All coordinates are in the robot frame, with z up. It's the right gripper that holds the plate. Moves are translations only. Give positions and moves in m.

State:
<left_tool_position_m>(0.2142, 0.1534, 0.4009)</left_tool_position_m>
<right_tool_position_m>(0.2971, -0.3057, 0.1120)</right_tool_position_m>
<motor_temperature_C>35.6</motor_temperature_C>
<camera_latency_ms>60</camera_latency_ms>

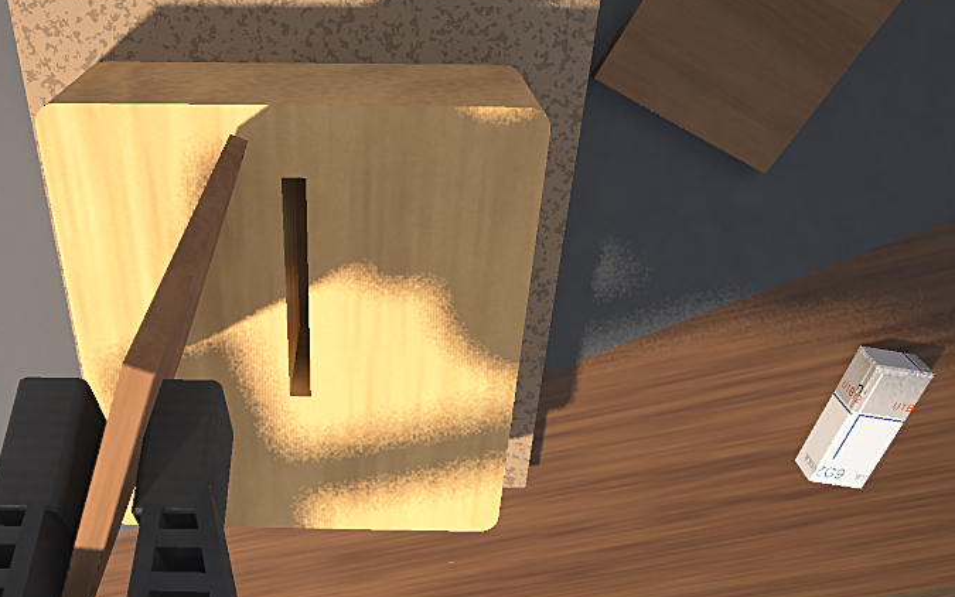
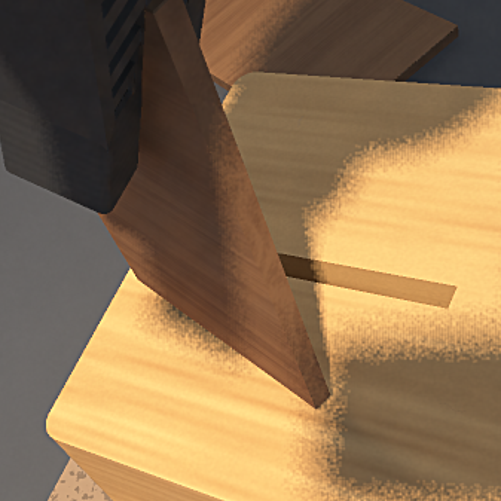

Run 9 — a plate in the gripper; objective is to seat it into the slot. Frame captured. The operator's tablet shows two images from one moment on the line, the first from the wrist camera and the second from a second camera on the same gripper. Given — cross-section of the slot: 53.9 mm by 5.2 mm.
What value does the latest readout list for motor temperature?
35.6 C

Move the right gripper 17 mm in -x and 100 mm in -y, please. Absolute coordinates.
(0.2801, -0.4057, 0.1120)
